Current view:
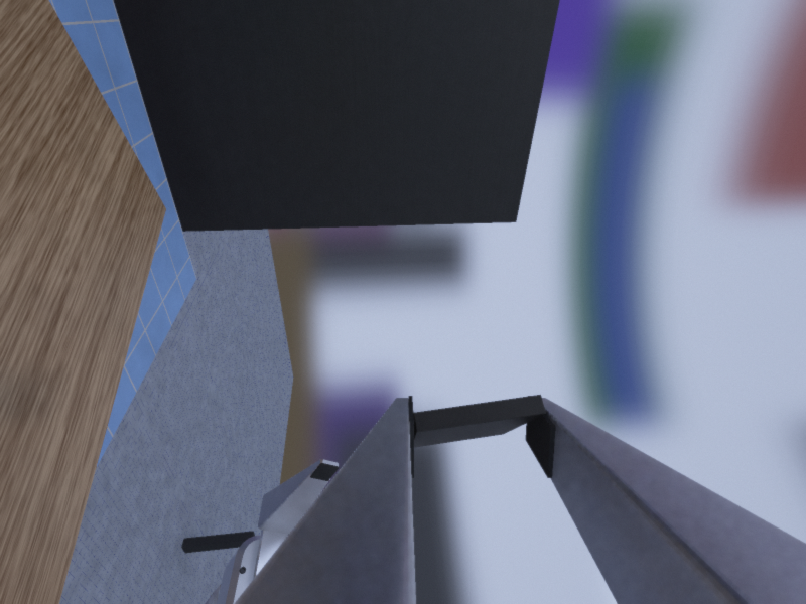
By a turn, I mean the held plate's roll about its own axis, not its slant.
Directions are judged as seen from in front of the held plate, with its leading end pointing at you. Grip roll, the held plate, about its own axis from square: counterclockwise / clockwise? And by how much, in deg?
clockwise, 8 degrees
